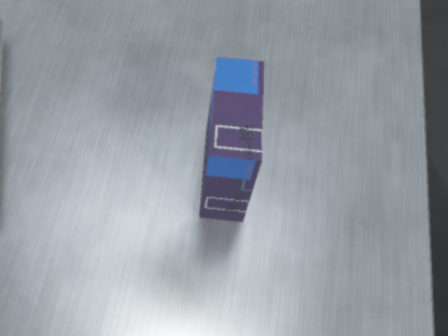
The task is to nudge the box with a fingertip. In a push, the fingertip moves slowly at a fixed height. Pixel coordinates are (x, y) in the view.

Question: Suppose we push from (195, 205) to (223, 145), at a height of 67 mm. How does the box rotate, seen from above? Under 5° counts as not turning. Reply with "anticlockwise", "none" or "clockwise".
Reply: none
